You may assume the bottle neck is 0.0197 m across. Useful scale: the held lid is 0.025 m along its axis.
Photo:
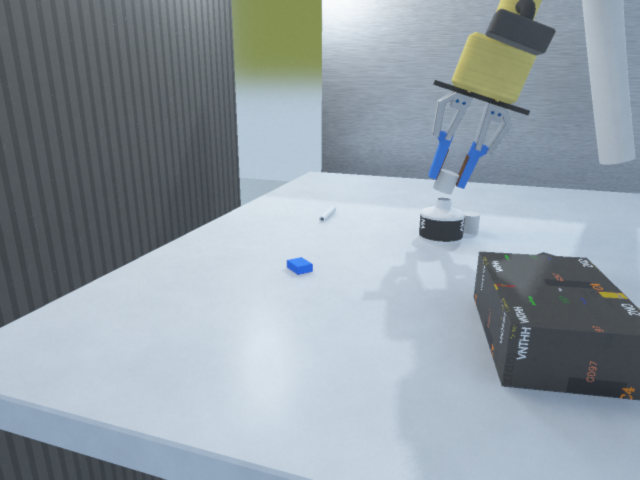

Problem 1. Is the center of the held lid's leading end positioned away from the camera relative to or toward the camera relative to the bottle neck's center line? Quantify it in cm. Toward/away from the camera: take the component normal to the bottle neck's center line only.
Can't tell exactly from this view: probably between 1.4 cm toward and 1.0 cm away. I'd look again from closer, or from another side.

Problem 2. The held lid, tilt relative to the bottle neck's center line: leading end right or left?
Left

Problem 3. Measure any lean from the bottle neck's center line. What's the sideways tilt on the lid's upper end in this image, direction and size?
Right, 17°

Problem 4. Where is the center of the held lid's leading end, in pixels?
x=442, y=190

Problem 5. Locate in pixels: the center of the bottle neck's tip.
x=443, y=199

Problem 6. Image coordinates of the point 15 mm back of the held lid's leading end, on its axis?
x=446, y=179

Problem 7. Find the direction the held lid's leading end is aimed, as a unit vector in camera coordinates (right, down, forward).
[-0.29, 0.88, 0.37]

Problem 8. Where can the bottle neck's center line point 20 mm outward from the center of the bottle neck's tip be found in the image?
x=445, y=183

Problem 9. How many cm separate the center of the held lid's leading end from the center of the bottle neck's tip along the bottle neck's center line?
1.1 cm

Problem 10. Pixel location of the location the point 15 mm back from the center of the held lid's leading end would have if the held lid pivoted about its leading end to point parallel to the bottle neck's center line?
x=443, y=178

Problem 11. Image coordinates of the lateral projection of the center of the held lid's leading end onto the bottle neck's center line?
x=444, y=190

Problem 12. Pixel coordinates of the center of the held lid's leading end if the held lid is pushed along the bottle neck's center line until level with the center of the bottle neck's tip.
x=441, y=198
